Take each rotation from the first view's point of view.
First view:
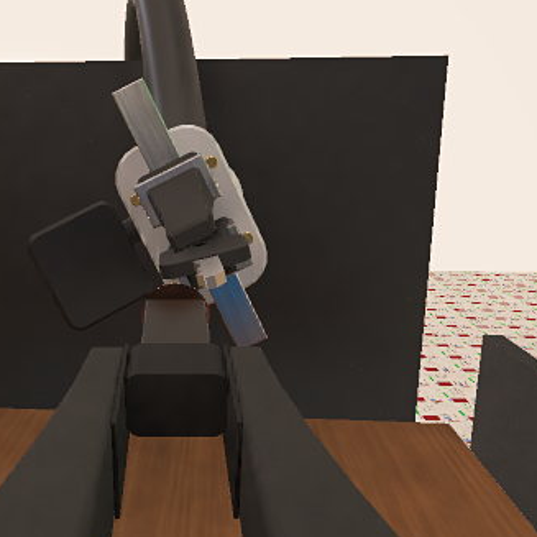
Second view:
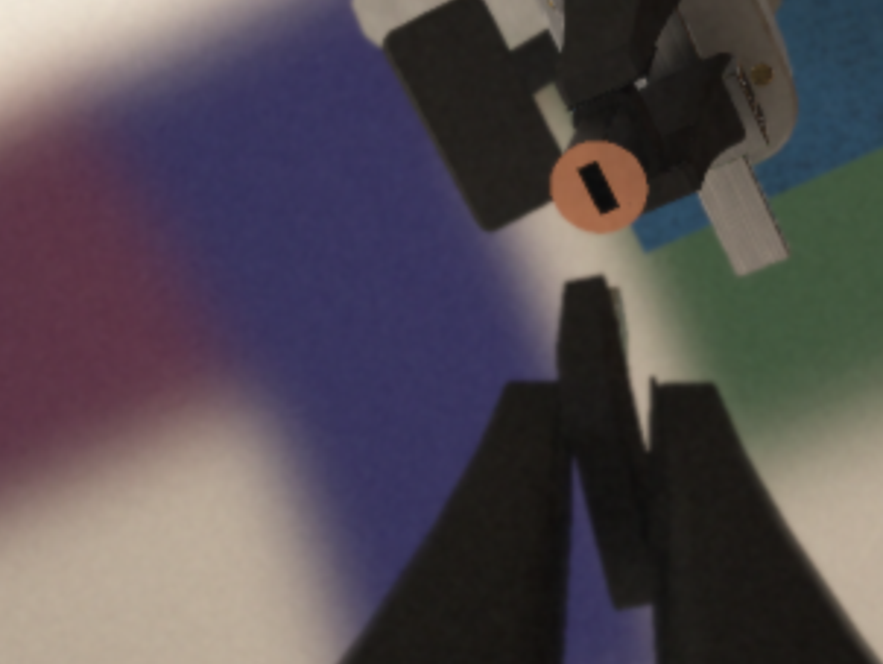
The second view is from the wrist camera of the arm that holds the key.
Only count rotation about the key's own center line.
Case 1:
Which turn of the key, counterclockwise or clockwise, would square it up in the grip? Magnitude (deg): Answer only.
13 degrees counterclockwise
